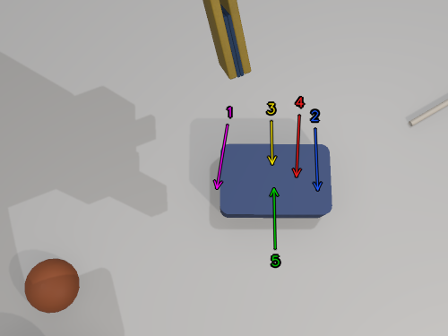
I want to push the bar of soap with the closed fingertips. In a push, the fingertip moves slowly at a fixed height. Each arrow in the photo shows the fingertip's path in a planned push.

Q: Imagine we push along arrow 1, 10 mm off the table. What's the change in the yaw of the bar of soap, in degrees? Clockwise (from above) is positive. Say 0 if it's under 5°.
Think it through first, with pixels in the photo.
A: The push goes from (227, 124) to (216, 188).
In the photo, it goes mostly down.
The center of mass is at (273, 181).
The push's line passes left of the center of mass.
Pushing down, left of the center of mass, turns it counterclockwise.
Answer: -33
